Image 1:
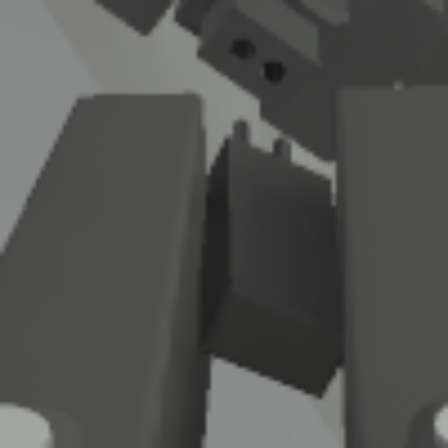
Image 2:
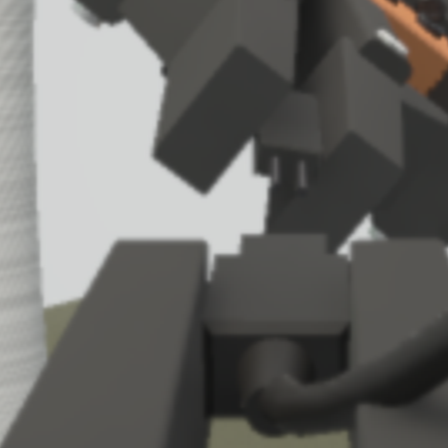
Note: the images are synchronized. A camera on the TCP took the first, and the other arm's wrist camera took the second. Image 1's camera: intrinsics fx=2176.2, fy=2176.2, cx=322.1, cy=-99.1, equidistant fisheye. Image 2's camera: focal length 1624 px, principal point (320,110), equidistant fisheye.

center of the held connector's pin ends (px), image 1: (261,136)

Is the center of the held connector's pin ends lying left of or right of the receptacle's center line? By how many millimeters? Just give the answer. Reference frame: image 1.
0.5 mm right
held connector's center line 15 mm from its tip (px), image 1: (268,231)
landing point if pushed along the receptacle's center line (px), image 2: (284,248)
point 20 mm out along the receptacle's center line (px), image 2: (288,189)
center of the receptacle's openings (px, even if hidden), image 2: (284,259)

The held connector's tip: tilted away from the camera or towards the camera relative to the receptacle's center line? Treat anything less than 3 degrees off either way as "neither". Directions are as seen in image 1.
neither

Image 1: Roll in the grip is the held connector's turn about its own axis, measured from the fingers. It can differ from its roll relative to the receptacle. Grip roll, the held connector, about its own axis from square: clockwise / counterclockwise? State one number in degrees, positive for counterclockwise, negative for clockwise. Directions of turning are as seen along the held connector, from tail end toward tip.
-27
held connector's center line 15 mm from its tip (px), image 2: (286,142)
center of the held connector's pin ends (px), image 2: (288,189)
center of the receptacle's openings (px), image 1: (257,61)
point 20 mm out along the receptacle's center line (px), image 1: (250,167)

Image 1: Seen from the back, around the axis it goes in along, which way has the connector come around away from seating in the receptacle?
Counterclockwise

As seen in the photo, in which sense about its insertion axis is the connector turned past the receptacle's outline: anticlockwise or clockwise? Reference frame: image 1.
anticlockwise
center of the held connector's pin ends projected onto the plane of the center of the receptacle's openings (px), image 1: (266,50)

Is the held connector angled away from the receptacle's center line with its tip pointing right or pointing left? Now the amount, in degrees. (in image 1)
2 degrees left

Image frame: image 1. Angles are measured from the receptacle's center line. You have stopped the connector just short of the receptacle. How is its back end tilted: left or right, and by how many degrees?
Right, 2°

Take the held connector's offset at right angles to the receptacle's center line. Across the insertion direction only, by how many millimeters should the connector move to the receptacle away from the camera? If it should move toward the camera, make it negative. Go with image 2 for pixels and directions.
+0.9 mm
